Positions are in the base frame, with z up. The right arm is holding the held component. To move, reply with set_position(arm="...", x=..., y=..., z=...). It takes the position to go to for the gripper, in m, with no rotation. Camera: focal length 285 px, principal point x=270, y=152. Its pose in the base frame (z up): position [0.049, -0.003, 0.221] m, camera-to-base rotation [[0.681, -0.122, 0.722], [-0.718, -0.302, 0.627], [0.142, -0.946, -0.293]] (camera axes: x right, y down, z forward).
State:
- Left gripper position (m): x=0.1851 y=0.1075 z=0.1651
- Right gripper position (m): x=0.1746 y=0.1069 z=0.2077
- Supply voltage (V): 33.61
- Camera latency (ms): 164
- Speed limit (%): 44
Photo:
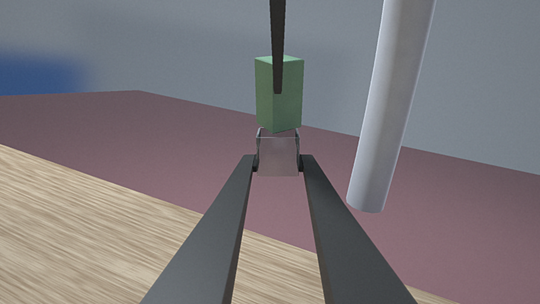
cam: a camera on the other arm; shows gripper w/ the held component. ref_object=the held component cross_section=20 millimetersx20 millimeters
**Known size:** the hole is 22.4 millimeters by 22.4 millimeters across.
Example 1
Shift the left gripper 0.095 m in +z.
set_position(arm="left", x=0.1851, y=0.1075, z=0.2601)
